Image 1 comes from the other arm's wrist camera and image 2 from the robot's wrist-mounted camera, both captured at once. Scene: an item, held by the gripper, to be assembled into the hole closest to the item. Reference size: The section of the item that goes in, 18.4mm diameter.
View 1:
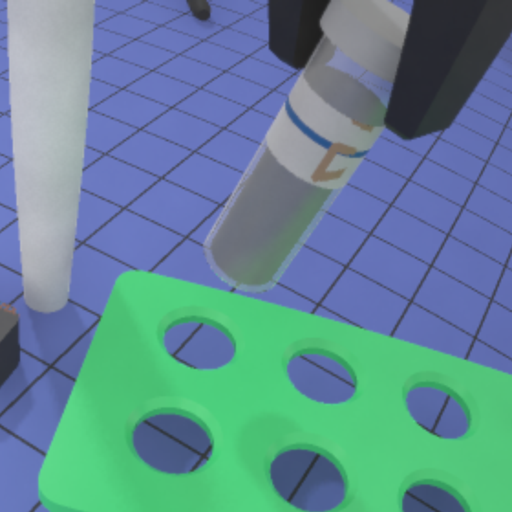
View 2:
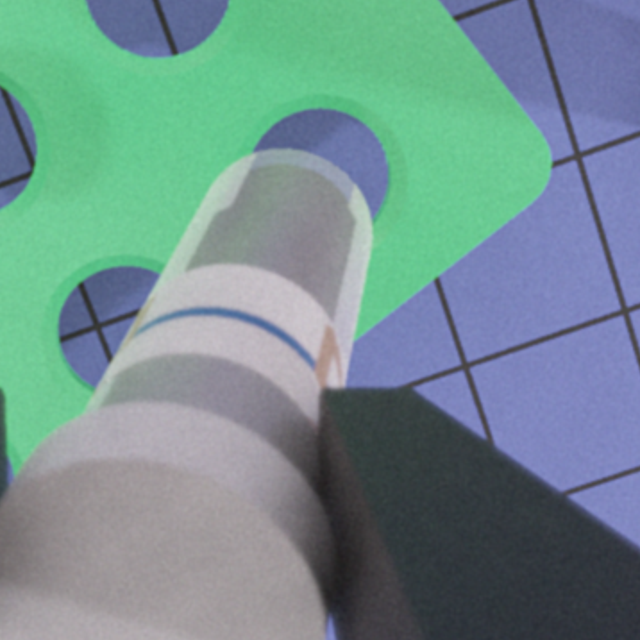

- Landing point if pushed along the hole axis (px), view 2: x=267, y=180
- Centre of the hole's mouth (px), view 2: x=319, y=182

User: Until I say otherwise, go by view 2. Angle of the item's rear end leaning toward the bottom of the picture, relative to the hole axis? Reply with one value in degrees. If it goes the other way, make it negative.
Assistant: +9

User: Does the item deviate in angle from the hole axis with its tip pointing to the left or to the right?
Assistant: Right

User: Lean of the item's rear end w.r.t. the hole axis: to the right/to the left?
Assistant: Left
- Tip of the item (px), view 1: x=239, y=263
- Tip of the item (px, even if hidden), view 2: x=286, y=228

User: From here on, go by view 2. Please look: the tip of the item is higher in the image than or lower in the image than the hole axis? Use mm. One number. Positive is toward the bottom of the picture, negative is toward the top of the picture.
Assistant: -0.3
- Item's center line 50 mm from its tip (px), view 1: x=349, y=90
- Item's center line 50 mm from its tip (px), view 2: x=195, y=474
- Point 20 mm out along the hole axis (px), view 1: x=214, y=278
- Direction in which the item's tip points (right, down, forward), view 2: [0.21, -0.37, 0.91]
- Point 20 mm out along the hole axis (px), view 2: x=338, y=213
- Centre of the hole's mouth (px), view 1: x=201, y=336
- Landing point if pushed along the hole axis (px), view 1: x=216, y=354

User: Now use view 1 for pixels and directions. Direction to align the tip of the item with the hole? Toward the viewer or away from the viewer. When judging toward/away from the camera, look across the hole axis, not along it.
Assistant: Away
